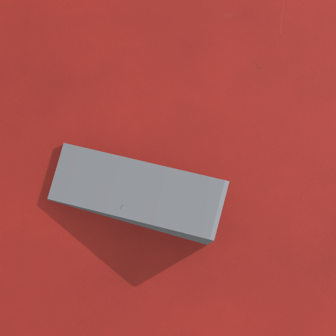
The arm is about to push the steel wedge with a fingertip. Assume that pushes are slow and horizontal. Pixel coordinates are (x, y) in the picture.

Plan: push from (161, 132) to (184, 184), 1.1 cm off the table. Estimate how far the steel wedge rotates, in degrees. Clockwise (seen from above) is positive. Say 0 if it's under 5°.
18

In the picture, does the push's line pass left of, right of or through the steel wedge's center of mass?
Right of it

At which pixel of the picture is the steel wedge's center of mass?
(156, 197)

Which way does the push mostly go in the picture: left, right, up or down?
down
